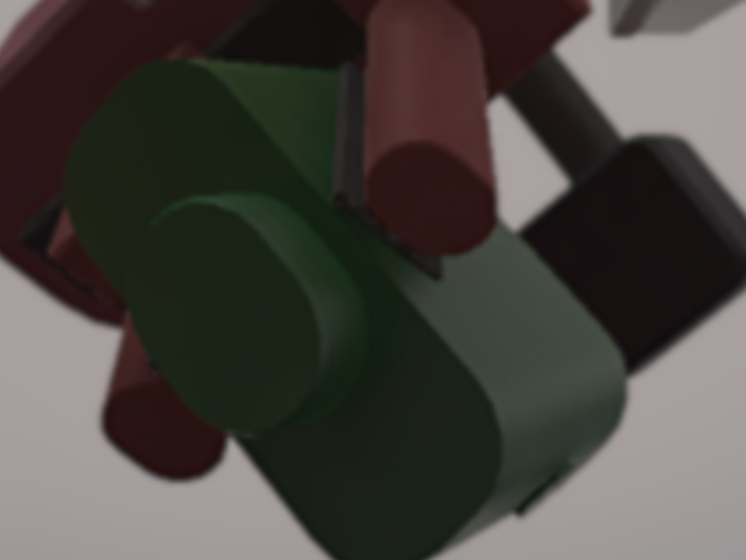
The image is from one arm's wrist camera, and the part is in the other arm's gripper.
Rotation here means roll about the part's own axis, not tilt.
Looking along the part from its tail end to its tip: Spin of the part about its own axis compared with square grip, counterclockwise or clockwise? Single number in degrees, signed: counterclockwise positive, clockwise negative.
-6
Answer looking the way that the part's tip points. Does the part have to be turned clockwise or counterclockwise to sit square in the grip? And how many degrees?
6° counterclockwise
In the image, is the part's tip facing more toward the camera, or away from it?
toward
